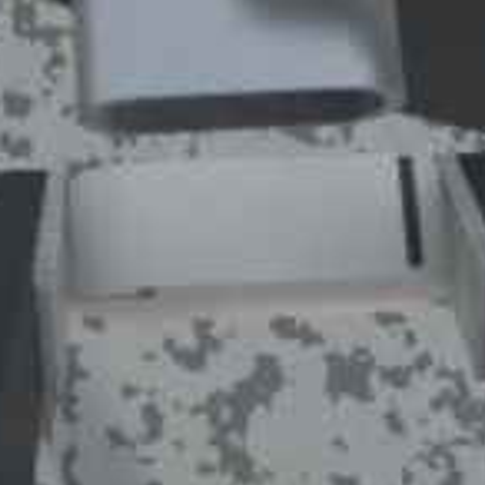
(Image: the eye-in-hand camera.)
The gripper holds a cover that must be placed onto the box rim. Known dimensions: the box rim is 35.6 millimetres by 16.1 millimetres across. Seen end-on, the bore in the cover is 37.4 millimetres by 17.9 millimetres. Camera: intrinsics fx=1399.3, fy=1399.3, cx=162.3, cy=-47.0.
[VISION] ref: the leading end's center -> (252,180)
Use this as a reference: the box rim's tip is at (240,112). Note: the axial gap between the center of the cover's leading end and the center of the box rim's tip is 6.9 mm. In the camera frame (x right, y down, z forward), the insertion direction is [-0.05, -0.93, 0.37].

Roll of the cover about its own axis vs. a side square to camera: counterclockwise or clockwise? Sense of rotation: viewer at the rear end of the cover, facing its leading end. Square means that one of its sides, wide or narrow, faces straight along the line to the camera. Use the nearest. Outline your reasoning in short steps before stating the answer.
Across its leading end, its midline runs from (68,188) to (436,173)
Square to the camera, that would run from (69,190) to (437,171)
So it's rolled about 3° clockwise
Answer: clockwise
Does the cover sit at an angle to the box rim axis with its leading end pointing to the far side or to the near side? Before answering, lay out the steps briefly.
If it were straight, the cover would be seen about 78° from end-on
It's seen about 76° from end-on
Its rear end leans 78 - 76 = 2° to the near side, so its leading end points to the far side
Answer: far side
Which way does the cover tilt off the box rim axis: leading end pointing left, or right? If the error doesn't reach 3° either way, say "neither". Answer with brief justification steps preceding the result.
Leading end at (252,180)
10 mm back along its center line: (258,274)
If it were straight, that would be at (259,274)
The difference has a component of 1.6 px left
At about 9.49 px/mm, that's 1.6 / 9.49 = 0.2 mm
Its rear end leans asin(0.2 / 10) = 1° that way, so its leading end points right
Answer: neither
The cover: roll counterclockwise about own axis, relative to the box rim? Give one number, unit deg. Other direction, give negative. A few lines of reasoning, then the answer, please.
Across its leading end, its midline runs from (68,188) to (436,173)
Matched to the box rim, that would run from (68,187) to (435,174)
So it's rolled about 1° counterclockwise
Answer: 1
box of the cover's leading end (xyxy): [67, 151, 438, 206]
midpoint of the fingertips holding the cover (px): (252,210)
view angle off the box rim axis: 75°
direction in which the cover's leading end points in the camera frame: [-0.03, -0.91, 0.40]
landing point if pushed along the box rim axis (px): (247,118)
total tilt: 2°
